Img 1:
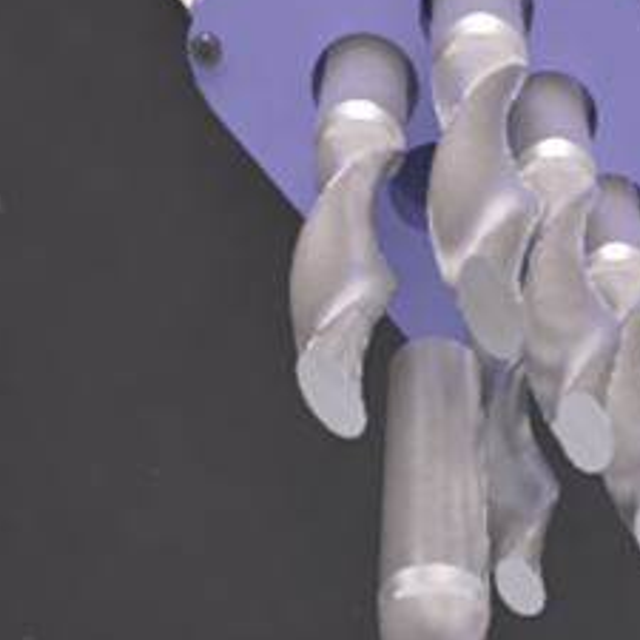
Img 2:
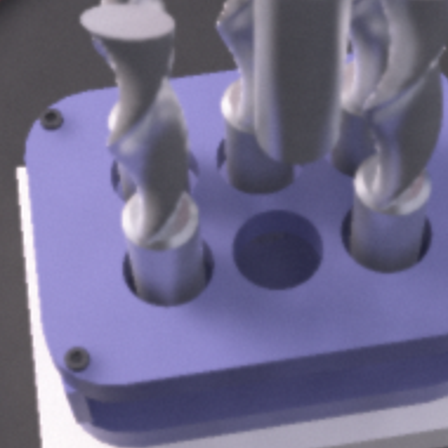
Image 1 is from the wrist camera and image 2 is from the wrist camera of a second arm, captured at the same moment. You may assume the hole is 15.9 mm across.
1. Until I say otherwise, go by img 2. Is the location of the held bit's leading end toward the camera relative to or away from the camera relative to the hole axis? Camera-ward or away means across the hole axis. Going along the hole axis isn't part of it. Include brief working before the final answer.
Img 2: leading end at (297, 133), hole at (277, 249)
Img 1: leading end at (433, 366), hole at (438, 189)
Let g be the gap along the axis, d the offset away from img 2's camera, and s the offset to the right in img 2
s ≈ 3.1 mm
In img 2 it looks 17.0 mm out along the axis: 0.48 g + 0.88 d - 0.01 s = 17.0
In img 1 it looks 22.6 mm out along the axis: 0.5 g - 0.36 d + 0.79 s = 22.6
Solving: g = 38.9 mm, d = -1.9 mm
Answer: toward
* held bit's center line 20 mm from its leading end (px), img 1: (434, 473)
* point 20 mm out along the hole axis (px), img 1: (437, 262)
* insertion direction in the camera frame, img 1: [0.01, -0.77, 0.64]
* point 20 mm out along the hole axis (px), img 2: (277, 189)
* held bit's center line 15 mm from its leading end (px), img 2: (299, 73)
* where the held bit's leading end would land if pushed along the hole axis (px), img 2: (295, 258)
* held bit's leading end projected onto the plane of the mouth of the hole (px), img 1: (435, 210)
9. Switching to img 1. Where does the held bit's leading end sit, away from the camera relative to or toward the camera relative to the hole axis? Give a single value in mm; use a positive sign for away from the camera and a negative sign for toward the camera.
3.6
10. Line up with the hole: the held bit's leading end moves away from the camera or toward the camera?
toward
